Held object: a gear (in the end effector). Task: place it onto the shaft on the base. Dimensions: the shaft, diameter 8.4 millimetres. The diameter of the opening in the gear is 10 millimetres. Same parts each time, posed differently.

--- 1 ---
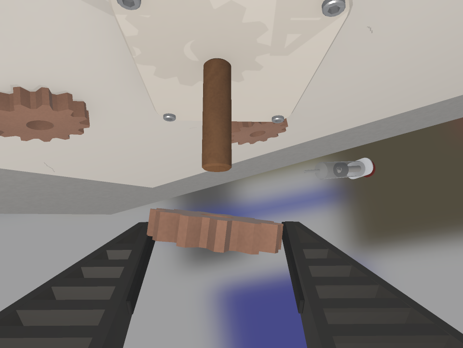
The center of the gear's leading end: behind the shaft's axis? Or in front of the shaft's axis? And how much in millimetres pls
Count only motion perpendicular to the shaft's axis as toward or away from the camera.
5.0 mm behind
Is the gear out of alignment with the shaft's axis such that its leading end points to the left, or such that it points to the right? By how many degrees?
7° right
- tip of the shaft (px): (216, 168)

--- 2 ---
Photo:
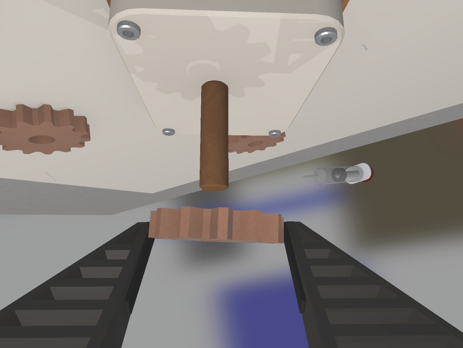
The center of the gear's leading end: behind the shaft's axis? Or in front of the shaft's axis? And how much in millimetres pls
1.5 mm behind
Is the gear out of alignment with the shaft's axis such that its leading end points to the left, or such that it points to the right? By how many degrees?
2° right
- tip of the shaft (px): (214, 188)

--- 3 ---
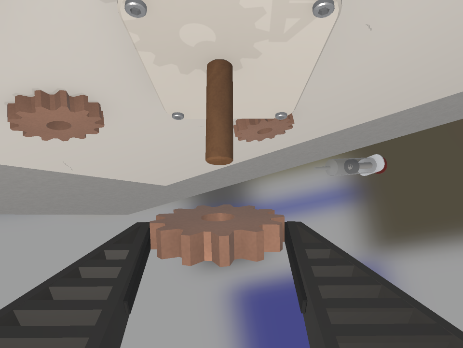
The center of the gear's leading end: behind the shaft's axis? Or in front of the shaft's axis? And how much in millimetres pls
1.6 mm in front
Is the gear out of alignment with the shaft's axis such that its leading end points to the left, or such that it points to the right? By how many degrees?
2° left
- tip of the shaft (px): (219, 162)
